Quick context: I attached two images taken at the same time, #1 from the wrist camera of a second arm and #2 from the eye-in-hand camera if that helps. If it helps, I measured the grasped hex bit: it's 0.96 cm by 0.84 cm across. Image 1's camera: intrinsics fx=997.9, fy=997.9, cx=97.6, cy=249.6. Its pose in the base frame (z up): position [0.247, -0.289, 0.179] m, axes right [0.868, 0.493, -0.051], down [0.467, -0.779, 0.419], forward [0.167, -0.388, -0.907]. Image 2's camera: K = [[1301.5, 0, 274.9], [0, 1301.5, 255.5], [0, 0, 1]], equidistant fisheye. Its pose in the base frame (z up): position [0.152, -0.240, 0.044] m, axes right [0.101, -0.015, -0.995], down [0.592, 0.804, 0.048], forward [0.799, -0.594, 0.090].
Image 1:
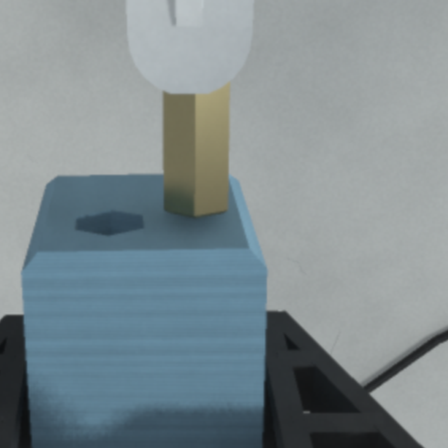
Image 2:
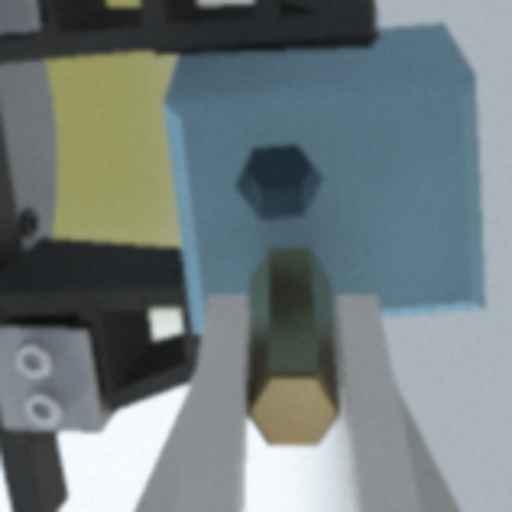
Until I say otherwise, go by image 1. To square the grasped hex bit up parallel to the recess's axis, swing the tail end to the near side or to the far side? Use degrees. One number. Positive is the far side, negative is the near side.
0
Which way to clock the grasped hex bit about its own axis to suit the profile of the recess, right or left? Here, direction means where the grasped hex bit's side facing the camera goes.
Right
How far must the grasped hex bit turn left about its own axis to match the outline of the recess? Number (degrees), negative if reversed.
-5
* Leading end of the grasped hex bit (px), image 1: (196, 208)
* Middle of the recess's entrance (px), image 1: (109, 222)
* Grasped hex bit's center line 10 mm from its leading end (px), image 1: (196, 134)
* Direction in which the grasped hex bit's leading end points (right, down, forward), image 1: [0.03, 0.93, 0.36]
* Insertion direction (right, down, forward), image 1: [0.03, 0.93, 0.36]
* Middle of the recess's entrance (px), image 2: (278, 182)
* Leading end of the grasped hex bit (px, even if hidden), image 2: (289, 278)
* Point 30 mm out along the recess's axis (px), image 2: (279, 282)
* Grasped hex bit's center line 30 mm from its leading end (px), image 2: (292, 396)
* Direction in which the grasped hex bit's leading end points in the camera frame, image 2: [0.00, -0.37, 0.93]
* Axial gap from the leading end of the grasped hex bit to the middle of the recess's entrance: 2 mm
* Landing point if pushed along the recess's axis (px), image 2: (289, 273)
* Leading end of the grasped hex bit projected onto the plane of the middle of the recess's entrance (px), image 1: (196, 220)
